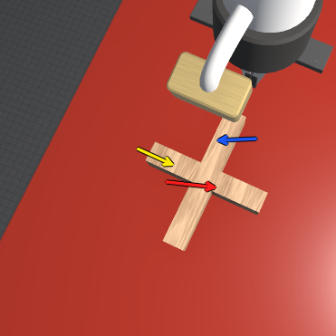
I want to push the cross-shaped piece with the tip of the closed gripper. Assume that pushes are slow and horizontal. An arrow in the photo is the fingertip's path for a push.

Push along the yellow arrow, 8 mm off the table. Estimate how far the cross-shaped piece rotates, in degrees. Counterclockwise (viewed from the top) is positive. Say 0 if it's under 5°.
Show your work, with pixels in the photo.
The push goes from (138, 148) to (171, 164).
In the photo, it goes mostly right.
The center of mass is at (206, 178).
The push's line passes through the center of mass.
Pushing right, through the center of mass, slides it with almost no turn.
Answer: 0
